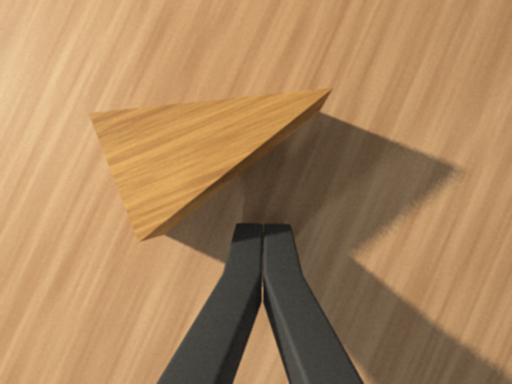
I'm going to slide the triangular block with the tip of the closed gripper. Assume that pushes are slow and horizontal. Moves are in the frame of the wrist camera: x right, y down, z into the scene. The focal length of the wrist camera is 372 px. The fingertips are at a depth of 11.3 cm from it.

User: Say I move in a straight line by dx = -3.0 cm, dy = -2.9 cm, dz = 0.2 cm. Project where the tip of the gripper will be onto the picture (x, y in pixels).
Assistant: (165, 143)

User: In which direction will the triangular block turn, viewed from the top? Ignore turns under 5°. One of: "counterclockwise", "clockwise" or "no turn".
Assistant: clockwise

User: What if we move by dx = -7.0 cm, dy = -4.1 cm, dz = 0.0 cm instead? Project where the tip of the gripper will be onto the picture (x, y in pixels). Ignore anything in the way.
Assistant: (31, 102)

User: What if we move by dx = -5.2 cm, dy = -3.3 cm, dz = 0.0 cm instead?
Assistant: (92, 129)

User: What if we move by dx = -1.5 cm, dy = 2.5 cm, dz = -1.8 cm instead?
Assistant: (206, 345)
